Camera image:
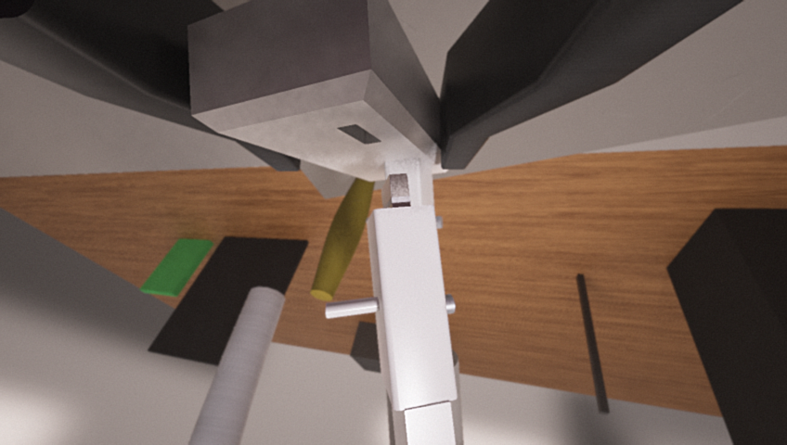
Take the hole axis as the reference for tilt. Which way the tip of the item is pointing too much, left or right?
It points too much to the left.
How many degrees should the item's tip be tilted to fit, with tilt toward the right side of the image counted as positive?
2°
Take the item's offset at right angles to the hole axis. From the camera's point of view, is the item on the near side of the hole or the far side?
The near side.
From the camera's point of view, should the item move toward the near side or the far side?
Toward the far side.
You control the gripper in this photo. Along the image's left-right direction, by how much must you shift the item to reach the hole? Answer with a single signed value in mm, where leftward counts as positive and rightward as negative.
+4.9 mm
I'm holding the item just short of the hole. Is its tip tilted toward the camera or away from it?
Away from the camera.
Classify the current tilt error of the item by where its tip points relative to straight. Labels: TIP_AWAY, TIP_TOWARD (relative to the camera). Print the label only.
TIP_AWAY
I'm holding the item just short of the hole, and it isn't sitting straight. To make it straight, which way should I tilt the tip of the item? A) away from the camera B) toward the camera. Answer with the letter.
B
